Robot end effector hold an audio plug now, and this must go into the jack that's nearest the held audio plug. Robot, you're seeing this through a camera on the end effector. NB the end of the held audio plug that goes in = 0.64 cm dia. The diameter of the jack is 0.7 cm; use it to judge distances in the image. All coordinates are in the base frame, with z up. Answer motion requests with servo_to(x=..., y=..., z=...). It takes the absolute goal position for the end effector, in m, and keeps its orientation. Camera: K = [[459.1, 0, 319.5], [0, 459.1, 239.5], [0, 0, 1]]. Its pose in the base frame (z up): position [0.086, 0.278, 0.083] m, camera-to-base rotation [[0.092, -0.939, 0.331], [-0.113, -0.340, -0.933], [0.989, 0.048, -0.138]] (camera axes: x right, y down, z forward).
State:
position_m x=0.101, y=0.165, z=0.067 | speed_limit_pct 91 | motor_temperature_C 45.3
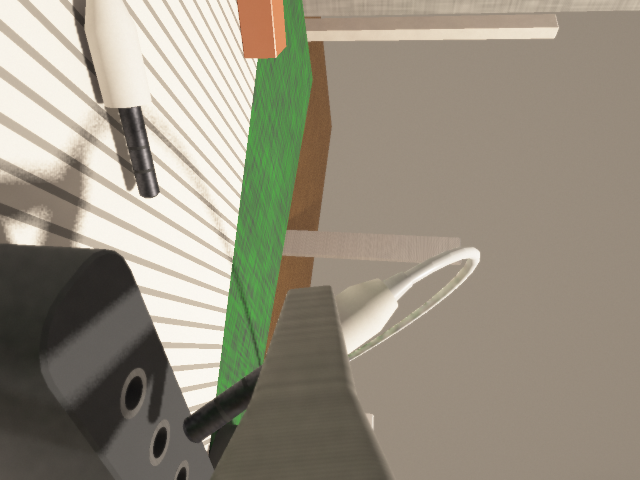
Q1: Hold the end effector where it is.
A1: servo_to(x=0.101, y=0.165, z=0.067)

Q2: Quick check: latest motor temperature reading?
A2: 45.3 C
